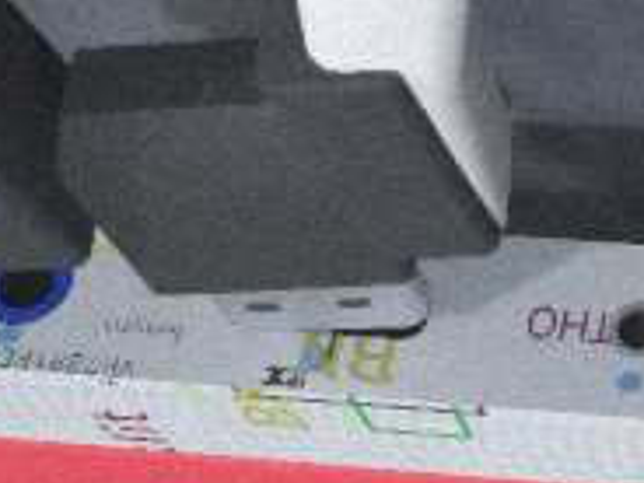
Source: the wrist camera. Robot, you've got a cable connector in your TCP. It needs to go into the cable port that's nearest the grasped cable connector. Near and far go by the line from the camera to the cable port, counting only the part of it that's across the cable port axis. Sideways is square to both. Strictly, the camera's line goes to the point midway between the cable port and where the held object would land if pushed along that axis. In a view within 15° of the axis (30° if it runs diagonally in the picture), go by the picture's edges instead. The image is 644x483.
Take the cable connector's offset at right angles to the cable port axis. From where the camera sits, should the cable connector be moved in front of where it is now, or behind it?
behind

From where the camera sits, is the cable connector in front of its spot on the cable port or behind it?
in front

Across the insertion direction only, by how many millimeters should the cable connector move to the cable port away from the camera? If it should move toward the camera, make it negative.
+1.9 mm

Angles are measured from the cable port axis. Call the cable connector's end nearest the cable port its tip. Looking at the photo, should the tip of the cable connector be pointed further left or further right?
It should be pointed further left.

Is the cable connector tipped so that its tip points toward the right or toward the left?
Its tip points toward the right.

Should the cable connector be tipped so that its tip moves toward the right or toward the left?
Its tip should move toward the left.

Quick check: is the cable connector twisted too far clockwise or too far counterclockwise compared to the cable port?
counterclockwise

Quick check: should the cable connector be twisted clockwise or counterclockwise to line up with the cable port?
clockwise

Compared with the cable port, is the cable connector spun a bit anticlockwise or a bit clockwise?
anticlockwise
